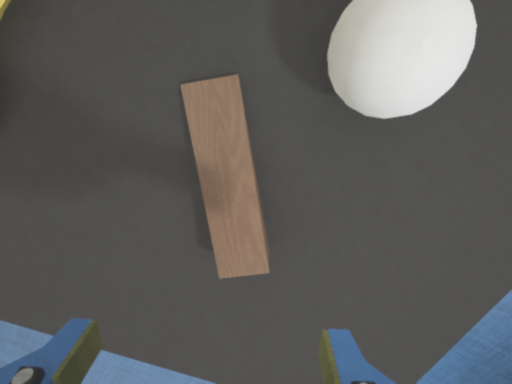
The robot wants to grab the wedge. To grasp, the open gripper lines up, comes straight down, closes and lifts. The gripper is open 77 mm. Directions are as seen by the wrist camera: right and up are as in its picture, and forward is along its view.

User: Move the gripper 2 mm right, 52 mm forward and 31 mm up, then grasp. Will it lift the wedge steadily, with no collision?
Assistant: No.
